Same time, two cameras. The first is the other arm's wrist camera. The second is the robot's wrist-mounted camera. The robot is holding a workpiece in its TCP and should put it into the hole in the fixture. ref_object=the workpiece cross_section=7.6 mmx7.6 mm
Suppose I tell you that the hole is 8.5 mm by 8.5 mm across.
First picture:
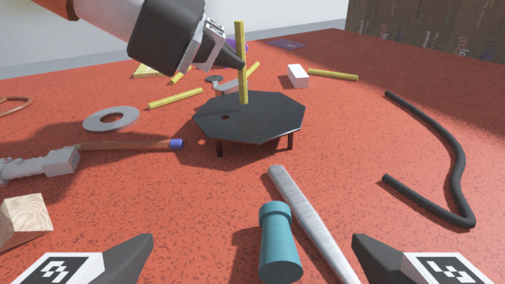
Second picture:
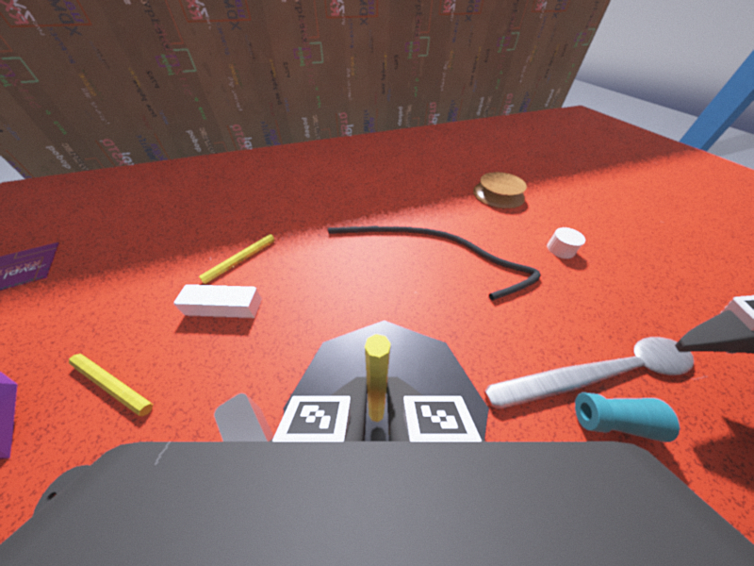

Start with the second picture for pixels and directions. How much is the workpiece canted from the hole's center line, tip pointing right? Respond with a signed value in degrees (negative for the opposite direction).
0

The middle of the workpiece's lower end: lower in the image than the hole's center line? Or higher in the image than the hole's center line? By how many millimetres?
Higher, 19.6 mm

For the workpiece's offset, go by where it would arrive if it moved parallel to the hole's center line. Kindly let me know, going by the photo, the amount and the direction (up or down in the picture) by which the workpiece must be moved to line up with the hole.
Down, 19.6 mm

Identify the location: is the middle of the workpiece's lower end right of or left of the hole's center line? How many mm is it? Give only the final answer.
Left, 13.2 mm

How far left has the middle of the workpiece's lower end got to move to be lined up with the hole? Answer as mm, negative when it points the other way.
-13.2

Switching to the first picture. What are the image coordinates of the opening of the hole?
(225, 117)

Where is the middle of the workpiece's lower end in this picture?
(243, 102)

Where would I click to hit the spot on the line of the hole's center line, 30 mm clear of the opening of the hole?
(221, 87)

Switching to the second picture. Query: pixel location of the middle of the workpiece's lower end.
(376, 413)

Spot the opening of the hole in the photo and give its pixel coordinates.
(403, 461)

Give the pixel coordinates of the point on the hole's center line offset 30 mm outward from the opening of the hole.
(409, 450)

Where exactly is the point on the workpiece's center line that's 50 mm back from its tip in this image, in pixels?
(377, 375)

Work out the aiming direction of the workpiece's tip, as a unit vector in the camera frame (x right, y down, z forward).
[-0.01, 0.65, 0.76]

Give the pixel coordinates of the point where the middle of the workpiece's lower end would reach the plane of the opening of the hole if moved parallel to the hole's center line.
(376, 417)

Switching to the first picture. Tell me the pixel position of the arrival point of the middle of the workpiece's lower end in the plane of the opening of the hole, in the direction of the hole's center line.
(244, 109)

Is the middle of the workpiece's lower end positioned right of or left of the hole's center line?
Right

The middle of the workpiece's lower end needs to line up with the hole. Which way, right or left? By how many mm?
Left, 19.3 mm

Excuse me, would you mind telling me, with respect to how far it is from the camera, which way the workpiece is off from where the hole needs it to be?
Too far from the camera

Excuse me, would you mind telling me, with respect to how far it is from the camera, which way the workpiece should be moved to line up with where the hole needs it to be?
Nearer the camera
